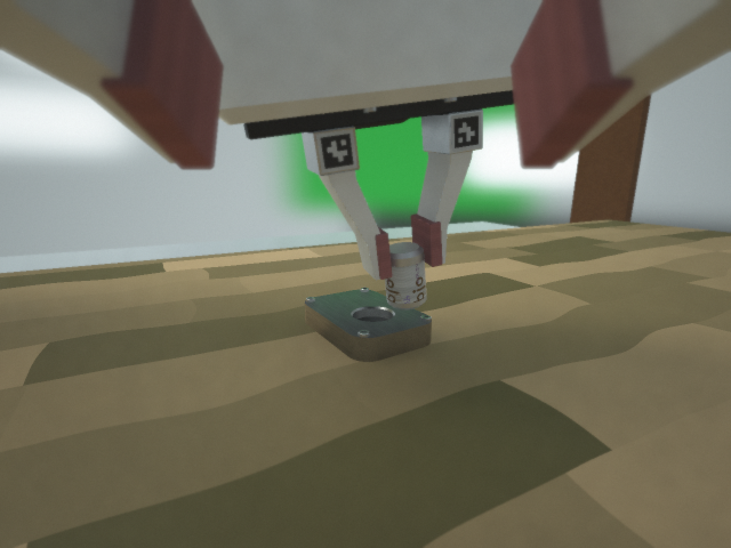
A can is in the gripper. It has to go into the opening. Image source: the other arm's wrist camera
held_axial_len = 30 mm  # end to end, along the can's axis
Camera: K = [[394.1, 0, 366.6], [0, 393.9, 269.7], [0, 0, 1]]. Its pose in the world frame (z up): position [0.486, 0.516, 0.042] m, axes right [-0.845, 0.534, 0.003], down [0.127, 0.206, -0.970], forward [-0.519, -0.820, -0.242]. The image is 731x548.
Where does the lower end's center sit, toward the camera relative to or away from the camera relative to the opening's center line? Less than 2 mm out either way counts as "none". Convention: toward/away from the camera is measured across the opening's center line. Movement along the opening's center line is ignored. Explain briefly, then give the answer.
Lower end at (407, 302), opening at (373, 313)
Gap along the axis ≈ 11.1 mm
Pushed straight in, it lands at (406, 322)
Its miss has a component of 7.8 px toward the camera
Scale that way ≈ 0.66 px/mm
Offset = 7.8 / 0.66 = 11.8 mm
Final answer: Toward
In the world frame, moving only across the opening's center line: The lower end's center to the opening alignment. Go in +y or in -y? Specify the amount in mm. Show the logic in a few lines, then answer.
Move right ≈ -18.3 mm, along [-0.81, 0.58, 0.00]
Move away from the camera ≈ 11.9 mm, along [-0.58, -0.81, 0.00]
y: -18.3 × 0.58 + 11.9 × -0.81 = -20.3 mm
Final answer: -y, 20.3 mm
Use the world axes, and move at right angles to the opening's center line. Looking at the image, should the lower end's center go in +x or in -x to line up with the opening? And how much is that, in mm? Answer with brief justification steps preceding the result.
Move right ≈ -18.3 mm, along [-0.81, 0.58, 0.00]
Move away from the camera ≈ 11.9 mm, along [-0.58, -0.81, 0.00]
x: -18.3 × -0.81 + 11.9 × -0.58 = 7.9 mm
Final answer: +x, 7.9 mm
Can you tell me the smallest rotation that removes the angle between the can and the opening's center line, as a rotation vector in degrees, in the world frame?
[3, -10, 0]
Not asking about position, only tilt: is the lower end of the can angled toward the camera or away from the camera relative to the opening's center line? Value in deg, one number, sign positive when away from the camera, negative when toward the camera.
9
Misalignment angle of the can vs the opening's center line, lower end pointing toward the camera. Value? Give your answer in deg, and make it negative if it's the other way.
-9
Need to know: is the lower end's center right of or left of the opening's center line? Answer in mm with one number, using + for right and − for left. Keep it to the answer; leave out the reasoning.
18.3
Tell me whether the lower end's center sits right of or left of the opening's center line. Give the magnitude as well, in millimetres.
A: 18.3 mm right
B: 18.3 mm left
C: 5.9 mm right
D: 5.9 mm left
A
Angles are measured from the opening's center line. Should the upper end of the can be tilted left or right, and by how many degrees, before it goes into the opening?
Right, 6 degrees
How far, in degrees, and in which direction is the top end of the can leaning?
6° to the left
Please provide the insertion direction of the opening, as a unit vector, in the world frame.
[0.00, 0.00, -1.00]
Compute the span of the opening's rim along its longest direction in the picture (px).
40 px
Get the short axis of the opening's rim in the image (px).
14 px
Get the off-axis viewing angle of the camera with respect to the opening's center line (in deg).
70°
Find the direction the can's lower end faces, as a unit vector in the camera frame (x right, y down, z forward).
[0.11, 0.92, 0.38]
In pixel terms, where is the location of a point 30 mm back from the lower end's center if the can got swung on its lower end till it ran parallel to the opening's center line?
(408, 245)
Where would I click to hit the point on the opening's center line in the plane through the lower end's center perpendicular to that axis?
(373, 294)
